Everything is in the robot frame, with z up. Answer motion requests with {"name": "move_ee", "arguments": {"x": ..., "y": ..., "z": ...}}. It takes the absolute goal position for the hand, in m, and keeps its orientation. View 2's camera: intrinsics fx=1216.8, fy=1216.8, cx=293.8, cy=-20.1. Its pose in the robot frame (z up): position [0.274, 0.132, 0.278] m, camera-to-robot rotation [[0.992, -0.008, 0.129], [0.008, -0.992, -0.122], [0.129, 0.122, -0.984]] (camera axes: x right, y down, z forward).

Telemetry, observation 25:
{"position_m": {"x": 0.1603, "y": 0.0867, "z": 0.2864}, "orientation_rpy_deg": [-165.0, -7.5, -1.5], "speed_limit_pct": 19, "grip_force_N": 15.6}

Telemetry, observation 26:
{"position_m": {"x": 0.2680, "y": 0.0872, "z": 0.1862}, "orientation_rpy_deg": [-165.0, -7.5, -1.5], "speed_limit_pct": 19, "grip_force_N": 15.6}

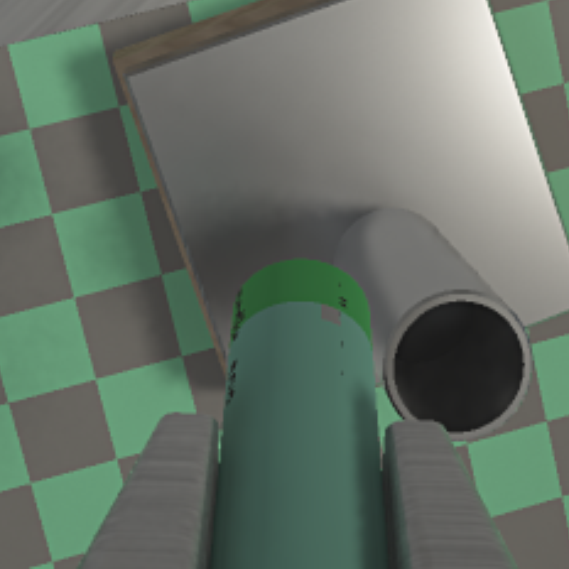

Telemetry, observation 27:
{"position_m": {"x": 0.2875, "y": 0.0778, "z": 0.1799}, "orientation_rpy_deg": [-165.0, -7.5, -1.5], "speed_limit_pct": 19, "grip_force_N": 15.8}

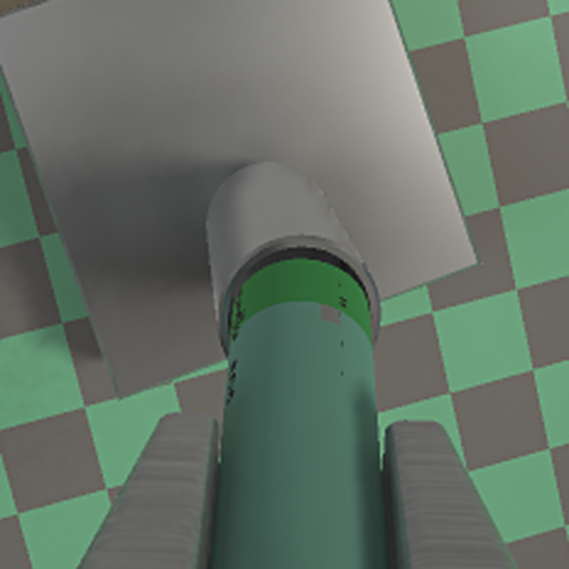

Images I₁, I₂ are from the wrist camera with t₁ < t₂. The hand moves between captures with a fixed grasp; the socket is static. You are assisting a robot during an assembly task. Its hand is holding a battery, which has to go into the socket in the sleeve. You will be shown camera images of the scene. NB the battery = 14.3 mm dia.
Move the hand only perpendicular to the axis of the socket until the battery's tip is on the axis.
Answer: {"name": "move_ee", "arguments": {"x": 0.2877, "y": 0.0763, "z": 0.1800}}
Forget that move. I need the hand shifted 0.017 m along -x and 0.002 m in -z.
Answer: {"name": "move_ee", "arguments": {"x": 0.2705, "y": 0.0778, "z": 0.1779}}
